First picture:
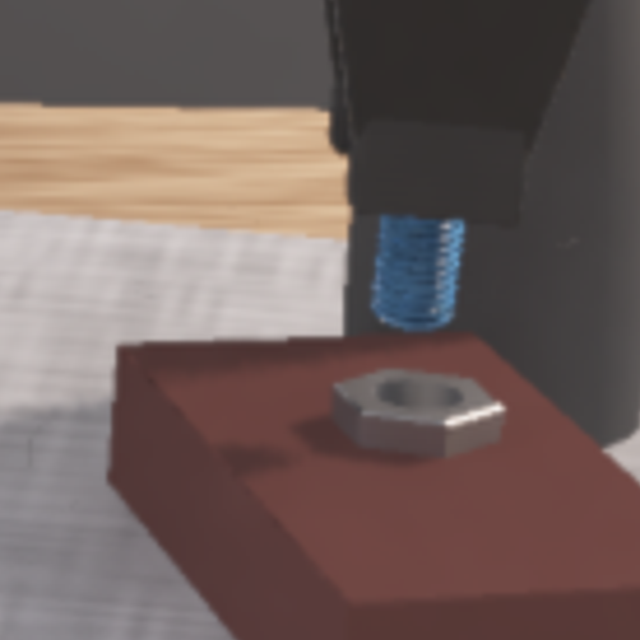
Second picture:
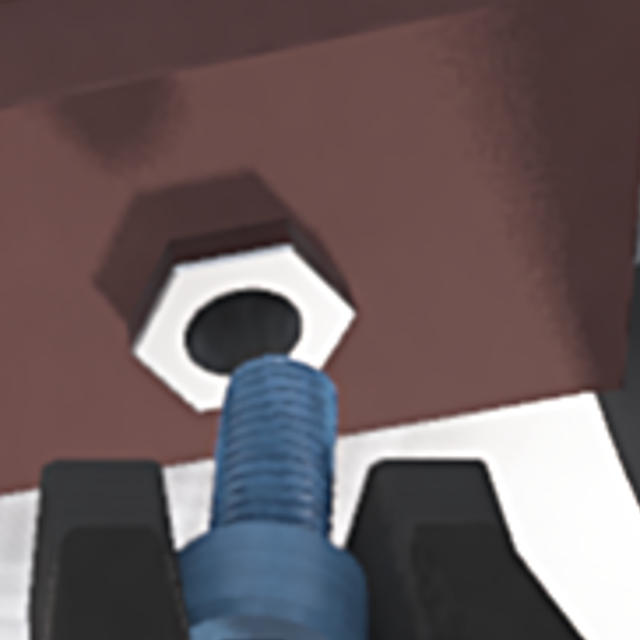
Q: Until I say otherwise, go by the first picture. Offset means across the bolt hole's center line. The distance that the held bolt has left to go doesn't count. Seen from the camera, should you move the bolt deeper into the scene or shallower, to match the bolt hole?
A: Shallower
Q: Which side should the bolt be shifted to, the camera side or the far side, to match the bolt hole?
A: The camera side, 1.3 mm.
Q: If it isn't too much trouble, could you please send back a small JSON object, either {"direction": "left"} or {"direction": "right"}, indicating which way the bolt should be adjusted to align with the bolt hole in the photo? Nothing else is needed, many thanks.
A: {"direction": "right"}
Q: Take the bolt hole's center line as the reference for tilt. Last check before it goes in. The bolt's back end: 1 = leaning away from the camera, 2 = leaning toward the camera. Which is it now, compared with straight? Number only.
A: 2
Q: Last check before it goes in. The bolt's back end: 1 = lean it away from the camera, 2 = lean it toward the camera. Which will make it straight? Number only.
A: 1
